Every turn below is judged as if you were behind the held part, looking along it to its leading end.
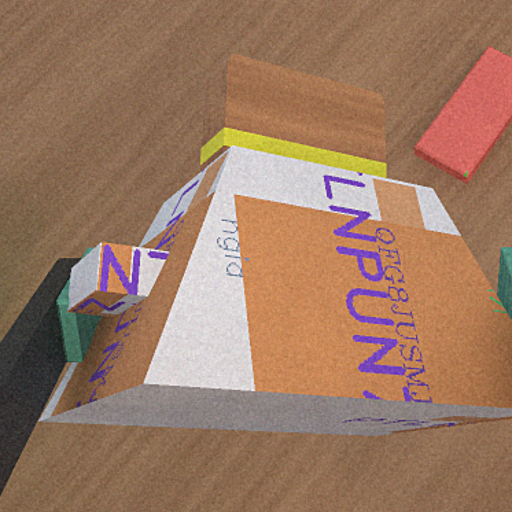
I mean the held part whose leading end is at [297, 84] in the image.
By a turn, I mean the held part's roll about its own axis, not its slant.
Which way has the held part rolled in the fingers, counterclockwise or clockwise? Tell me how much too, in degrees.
31° clockwise
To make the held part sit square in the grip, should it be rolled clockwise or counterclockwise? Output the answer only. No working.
counterclockwise
